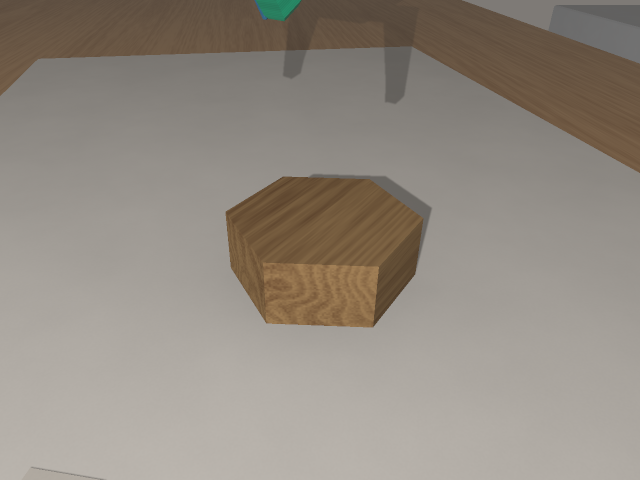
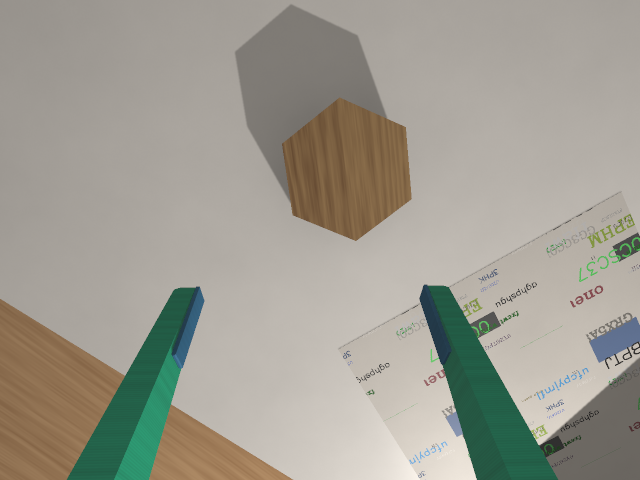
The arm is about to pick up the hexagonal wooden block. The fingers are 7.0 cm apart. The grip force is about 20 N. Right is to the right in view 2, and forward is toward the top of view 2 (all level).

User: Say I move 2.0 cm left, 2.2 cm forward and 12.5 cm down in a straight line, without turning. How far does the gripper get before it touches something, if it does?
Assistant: About 7.9 cm
